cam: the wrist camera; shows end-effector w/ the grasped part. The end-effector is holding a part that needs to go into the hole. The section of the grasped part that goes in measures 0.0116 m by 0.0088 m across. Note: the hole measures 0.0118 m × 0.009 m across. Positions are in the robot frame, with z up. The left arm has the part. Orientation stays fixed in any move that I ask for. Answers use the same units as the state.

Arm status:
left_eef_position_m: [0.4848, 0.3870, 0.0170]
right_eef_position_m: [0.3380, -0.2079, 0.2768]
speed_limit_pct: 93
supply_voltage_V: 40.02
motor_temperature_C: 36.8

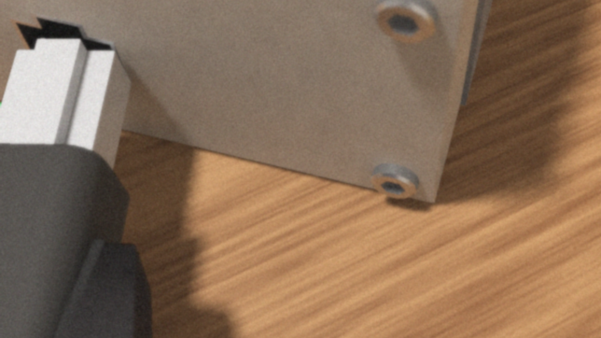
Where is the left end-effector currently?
[0.4848, 0.3870, 0.0170]
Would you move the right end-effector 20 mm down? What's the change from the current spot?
[0.0000, 0.0000, -0.0200]
